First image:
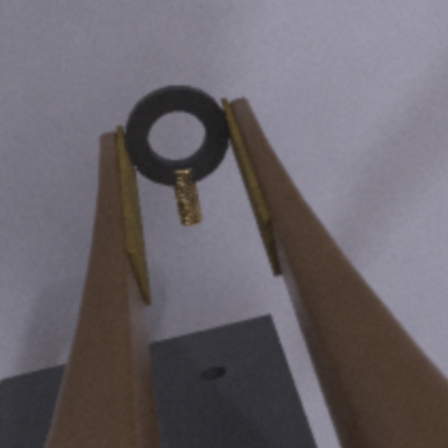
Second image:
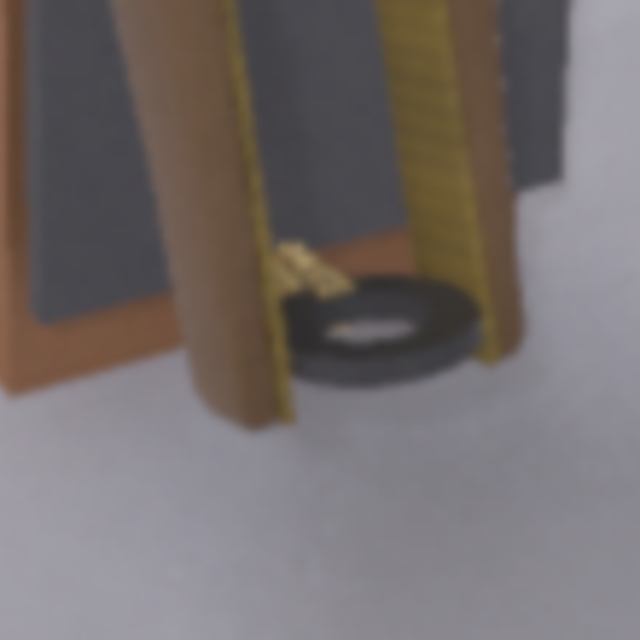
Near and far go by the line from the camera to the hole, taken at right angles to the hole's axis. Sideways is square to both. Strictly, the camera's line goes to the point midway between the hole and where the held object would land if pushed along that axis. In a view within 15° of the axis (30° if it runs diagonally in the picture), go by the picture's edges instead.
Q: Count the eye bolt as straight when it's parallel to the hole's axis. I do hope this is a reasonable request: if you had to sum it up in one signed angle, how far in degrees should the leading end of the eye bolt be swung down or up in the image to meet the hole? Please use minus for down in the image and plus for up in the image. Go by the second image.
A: +4°

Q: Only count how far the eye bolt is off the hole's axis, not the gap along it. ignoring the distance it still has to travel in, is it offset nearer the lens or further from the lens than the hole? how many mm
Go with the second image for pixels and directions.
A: nearer the lens, 1.4 mm

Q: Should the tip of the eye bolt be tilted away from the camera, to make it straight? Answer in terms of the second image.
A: No

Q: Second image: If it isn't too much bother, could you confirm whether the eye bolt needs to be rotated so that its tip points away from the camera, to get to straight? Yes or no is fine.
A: No

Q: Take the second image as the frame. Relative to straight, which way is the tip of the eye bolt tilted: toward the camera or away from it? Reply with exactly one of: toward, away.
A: away

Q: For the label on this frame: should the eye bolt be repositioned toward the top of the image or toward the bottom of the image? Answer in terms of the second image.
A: Top
